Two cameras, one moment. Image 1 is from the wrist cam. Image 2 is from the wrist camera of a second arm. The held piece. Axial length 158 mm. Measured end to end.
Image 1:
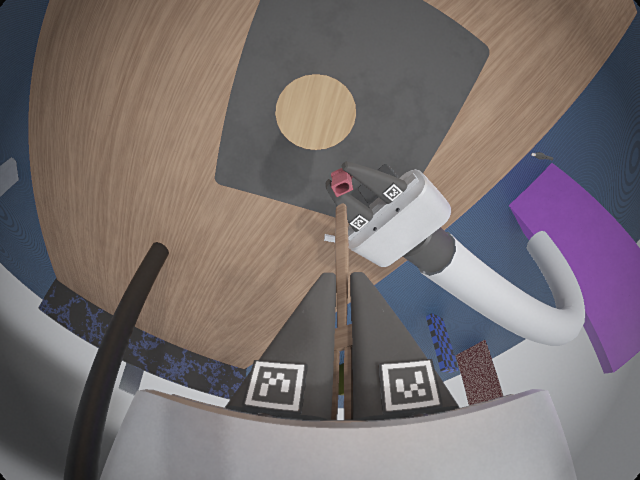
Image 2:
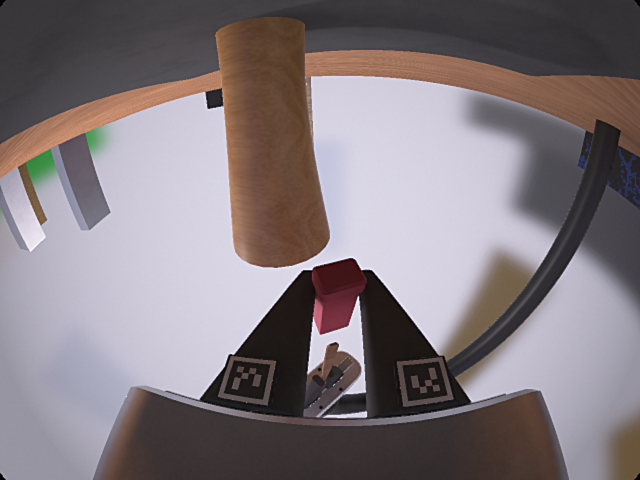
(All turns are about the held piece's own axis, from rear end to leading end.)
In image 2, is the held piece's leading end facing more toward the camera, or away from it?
Toward
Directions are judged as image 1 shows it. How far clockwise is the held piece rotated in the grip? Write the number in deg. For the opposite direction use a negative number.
-26
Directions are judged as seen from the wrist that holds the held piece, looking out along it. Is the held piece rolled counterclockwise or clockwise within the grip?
Counterclockwise
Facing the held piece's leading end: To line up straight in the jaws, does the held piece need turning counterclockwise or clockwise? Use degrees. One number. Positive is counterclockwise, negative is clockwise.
26
